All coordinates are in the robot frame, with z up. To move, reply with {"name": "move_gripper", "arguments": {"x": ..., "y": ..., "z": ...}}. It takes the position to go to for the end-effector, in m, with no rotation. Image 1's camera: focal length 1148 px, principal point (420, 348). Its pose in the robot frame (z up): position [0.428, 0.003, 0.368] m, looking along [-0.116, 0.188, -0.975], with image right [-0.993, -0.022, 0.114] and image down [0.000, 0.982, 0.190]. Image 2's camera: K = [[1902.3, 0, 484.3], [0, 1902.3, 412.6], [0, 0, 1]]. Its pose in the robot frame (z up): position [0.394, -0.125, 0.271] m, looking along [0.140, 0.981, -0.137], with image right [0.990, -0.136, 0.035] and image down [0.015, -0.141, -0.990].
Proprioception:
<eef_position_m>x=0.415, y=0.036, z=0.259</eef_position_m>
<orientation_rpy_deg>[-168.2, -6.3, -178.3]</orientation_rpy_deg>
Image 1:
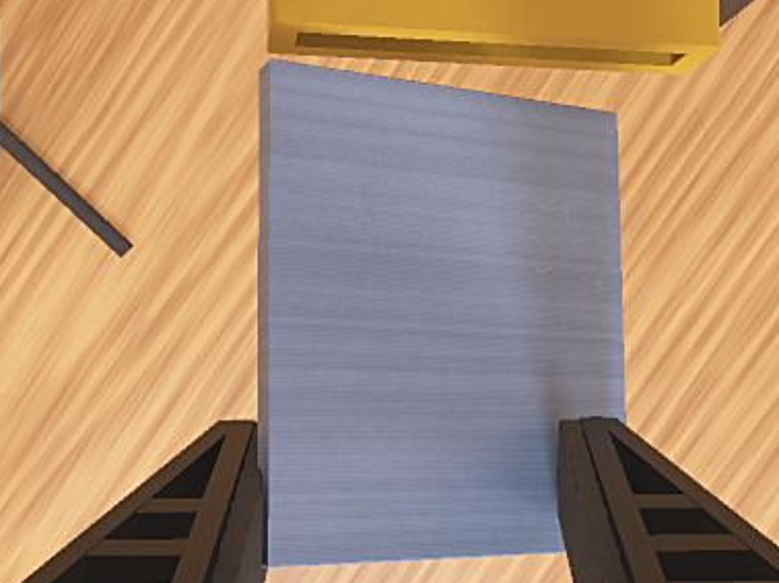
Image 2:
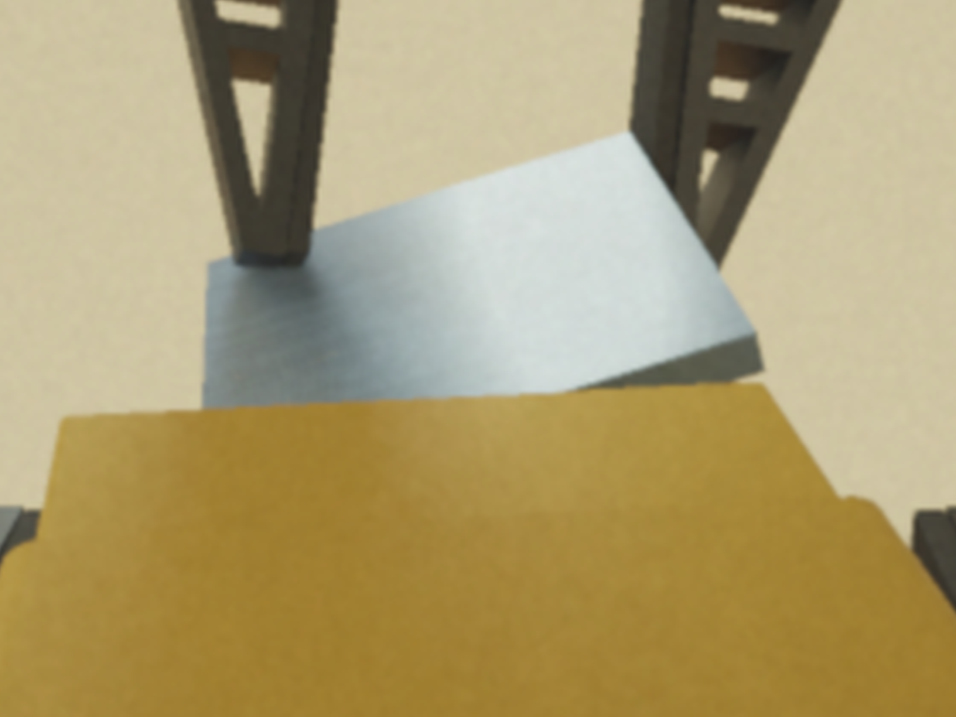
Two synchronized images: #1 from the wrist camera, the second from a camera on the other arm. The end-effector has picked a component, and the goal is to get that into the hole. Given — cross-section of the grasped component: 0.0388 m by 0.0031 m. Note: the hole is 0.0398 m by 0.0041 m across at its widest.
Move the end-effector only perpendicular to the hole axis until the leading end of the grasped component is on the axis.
{"name": "move_gripper", "arguments": {"x": 0.410, "y": 0.036, "z": 0.259}}
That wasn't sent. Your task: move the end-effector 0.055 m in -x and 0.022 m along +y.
{"name": "move_gripper", "arguments": {"x": 0.360, "y": 0.058, "z": 0.259}}
